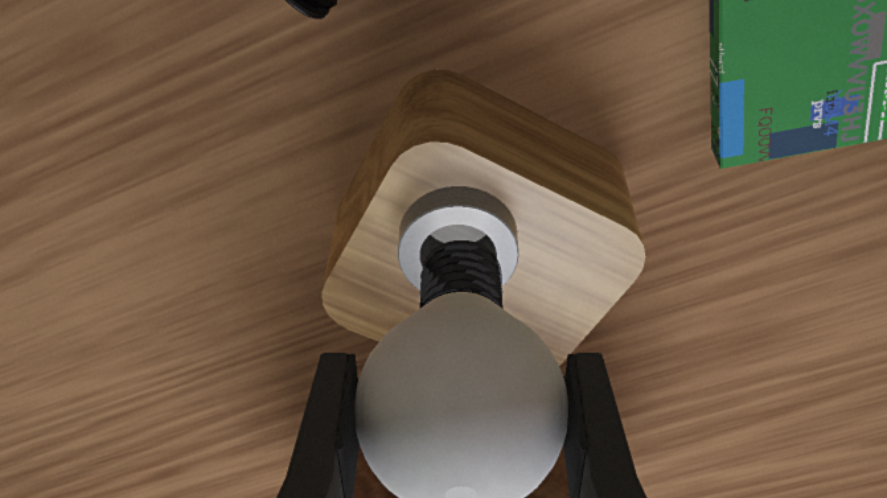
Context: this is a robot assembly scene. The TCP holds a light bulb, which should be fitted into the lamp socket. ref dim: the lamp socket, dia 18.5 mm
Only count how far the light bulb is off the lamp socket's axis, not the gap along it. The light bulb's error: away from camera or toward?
Toward the camera.
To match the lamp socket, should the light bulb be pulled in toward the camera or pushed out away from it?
Pushed out
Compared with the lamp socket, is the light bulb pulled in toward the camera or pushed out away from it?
Pulled in
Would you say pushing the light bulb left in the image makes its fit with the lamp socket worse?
No
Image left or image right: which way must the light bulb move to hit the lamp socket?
Image left
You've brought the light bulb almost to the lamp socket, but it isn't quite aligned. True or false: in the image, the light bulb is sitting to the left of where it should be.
False
